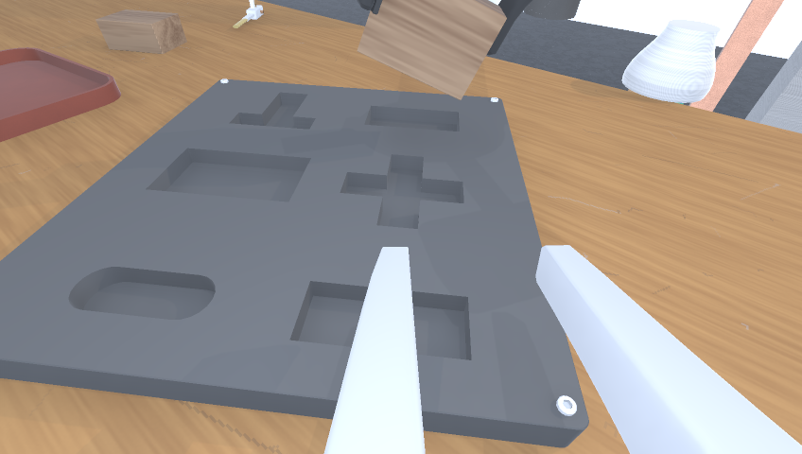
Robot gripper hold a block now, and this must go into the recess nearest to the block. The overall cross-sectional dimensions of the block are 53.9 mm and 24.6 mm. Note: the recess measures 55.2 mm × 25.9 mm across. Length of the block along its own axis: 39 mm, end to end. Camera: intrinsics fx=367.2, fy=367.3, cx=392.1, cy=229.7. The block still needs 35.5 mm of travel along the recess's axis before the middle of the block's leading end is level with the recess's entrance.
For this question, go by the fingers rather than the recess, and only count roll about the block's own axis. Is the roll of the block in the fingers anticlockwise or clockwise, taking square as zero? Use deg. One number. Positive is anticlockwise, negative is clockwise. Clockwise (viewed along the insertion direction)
-25

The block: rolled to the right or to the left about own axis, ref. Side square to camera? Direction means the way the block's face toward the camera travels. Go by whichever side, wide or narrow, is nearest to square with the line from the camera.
Right

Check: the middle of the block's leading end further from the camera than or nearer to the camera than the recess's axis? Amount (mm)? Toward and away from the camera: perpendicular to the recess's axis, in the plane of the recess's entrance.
Nearer, 19.8 mm

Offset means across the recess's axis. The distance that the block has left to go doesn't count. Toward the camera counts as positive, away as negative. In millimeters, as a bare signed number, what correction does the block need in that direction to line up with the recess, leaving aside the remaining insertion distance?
-19.8

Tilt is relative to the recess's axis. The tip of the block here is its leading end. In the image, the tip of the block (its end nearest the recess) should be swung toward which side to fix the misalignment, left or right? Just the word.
right

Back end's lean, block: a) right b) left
a
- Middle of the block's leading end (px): (411, 68)
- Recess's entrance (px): (413, 118)
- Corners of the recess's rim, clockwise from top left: (370, 105), (458, 111), (459, 131), (364, 124)
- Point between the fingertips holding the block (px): (429, 30)
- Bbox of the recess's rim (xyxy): [364, 105, 459, 131]
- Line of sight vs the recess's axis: 64°
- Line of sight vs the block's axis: 73°
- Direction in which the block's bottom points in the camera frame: [-0.39, 0.67, 0.63]
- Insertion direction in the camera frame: [-0.03, 0.73, 0.68]
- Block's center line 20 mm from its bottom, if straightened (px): (414, 23)
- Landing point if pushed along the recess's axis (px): (407, 133)
